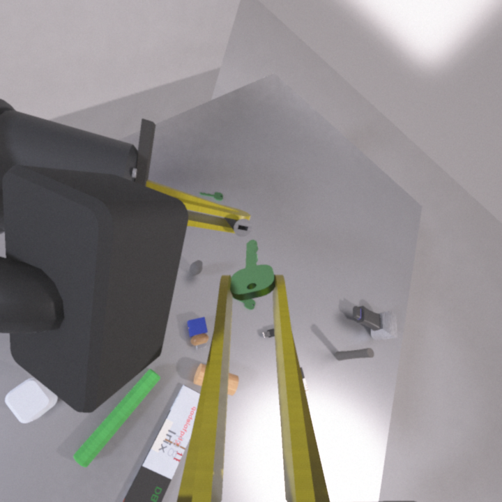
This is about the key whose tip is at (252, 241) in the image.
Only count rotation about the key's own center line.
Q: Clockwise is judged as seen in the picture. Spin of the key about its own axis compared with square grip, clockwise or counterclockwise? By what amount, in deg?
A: Counterclockwise, 15°

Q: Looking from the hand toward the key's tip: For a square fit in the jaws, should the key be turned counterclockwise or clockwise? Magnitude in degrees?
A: Clockwise, 15°
